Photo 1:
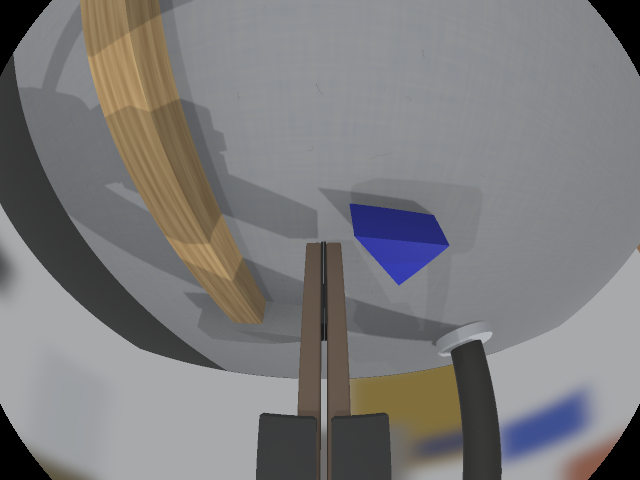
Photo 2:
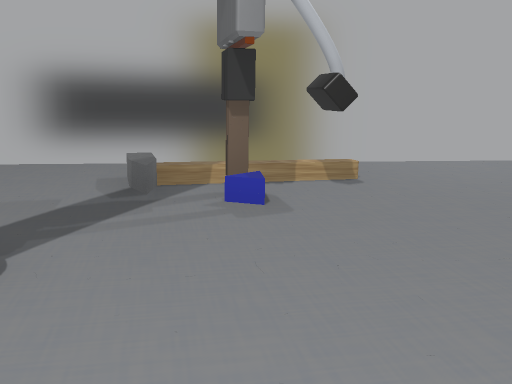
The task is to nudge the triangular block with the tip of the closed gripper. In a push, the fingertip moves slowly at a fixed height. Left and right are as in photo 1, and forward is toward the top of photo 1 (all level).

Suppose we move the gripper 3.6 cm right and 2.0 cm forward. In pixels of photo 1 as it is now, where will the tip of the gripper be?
(400, 226)

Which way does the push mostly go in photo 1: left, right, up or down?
right

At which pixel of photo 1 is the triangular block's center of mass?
(398, 241)

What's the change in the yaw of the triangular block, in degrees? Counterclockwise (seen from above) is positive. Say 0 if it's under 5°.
-55
